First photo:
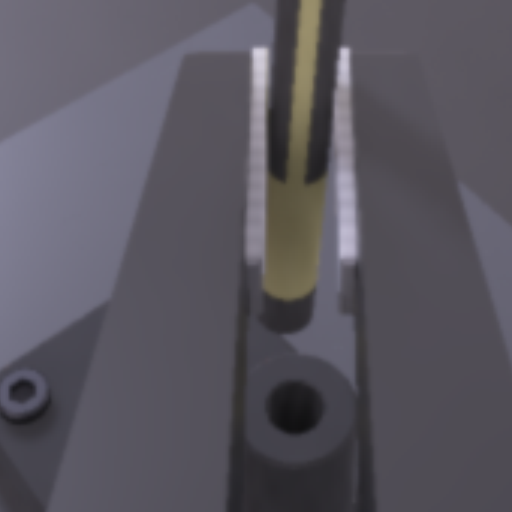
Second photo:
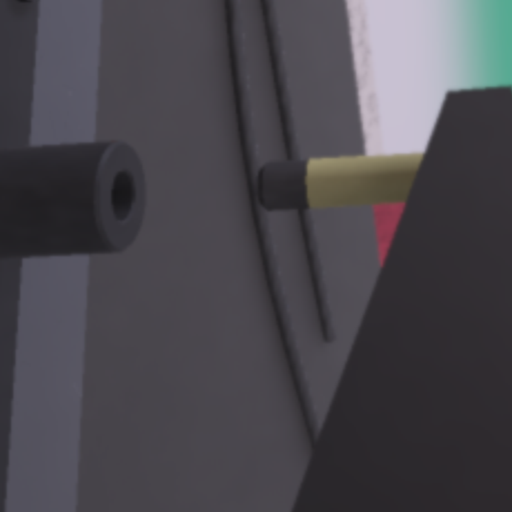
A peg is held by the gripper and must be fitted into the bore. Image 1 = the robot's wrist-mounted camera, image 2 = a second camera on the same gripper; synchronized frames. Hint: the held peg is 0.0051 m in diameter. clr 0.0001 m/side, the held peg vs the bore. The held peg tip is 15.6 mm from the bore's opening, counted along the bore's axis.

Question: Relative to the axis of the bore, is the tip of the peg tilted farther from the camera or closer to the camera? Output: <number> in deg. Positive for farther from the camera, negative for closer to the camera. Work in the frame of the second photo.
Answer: -5

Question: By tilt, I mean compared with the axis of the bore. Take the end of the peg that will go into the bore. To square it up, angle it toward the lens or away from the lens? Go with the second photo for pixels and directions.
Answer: Away from the lens

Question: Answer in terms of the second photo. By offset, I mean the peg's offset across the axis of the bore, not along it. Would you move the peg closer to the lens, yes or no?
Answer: No

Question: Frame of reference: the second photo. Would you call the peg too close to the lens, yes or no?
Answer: Yes
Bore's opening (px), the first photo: [295, 407]
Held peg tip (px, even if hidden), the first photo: [283, 315]
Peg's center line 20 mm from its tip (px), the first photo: [298, 150]
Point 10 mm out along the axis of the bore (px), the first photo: [295, 344]
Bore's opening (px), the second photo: [123, 195]
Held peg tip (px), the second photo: [261, 186]
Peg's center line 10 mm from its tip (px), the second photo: [355, 180]
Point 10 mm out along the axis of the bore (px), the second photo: [213, 190]
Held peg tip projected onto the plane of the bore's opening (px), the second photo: [118, 195]
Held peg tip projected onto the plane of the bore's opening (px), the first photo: [285, 414]
